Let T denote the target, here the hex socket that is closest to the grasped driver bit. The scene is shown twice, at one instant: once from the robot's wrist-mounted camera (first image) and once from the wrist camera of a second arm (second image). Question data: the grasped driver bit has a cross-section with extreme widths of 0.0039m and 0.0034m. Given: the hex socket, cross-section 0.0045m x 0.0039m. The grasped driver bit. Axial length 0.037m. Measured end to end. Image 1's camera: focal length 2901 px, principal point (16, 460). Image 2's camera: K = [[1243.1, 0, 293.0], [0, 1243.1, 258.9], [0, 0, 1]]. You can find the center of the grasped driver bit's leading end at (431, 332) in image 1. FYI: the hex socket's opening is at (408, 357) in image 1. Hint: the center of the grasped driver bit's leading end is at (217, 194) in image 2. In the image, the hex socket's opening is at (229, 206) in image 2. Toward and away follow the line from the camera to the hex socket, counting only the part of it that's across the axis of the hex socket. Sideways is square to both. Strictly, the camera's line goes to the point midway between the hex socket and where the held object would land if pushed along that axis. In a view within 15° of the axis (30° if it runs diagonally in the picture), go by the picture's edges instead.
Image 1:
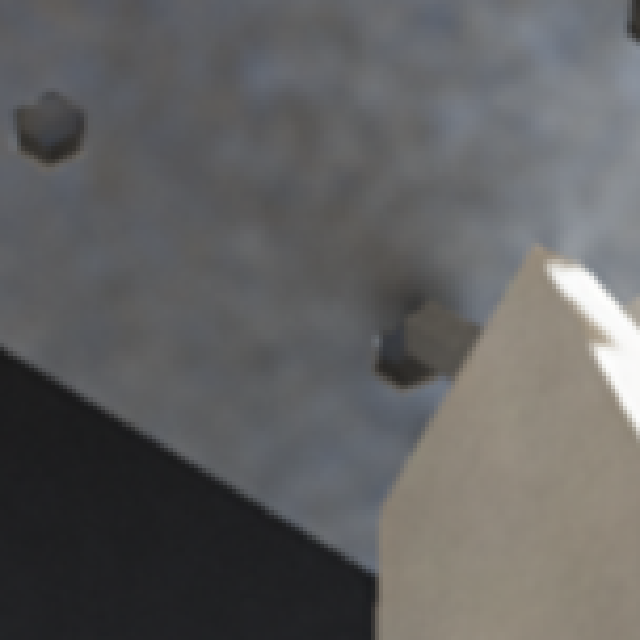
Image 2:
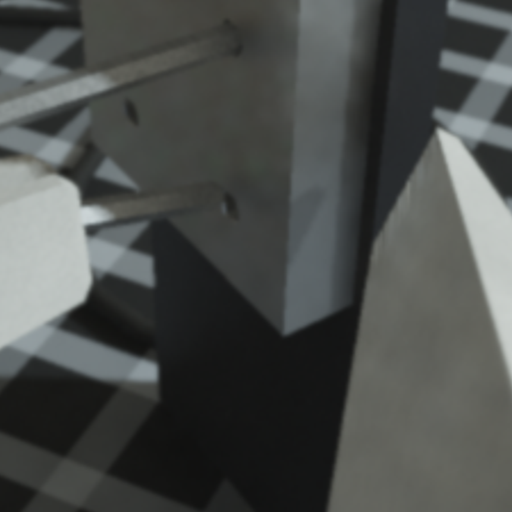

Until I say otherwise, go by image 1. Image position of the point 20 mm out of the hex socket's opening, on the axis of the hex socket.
(453, 481)
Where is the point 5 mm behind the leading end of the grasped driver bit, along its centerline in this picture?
(452, 344)
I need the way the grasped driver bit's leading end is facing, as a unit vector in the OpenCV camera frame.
[-0.10, -0.19, 0.98]
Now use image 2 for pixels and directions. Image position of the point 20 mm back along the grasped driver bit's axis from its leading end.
(82, 216)
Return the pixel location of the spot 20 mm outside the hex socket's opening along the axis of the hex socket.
(97, 258)
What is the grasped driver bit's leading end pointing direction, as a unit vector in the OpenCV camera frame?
[0.80, -0.16, 0.58]
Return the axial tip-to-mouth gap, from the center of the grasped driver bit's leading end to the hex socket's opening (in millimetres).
1.7 mm
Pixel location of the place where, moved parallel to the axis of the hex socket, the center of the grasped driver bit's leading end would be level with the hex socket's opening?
(228, 190)
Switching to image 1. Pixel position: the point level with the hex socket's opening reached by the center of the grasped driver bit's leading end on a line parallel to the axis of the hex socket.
(427, 323)
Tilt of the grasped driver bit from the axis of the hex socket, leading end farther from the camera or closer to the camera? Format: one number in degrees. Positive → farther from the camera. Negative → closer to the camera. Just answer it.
8
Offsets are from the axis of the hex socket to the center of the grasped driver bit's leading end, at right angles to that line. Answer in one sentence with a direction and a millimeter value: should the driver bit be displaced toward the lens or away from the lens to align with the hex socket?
It should be displaced 1.7 mm away from the lens.
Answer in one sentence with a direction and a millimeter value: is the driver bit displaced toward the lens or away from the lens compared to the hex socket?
It is displaced 1.7 mm toward the lens.
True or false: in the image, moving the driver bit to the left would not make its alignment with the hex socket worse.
True
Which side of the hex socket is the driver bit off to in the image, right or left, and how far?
Right, 1.8 mm
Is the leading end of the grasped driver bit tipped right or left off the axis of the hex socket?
Left
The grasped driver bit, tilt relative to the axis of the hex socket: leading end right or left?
Left
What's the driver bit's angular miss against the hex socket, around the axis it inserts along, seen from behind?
7 degrees counterclockwise
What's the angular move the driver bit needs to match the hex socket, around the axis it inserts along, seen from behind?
7 degrees clockwise
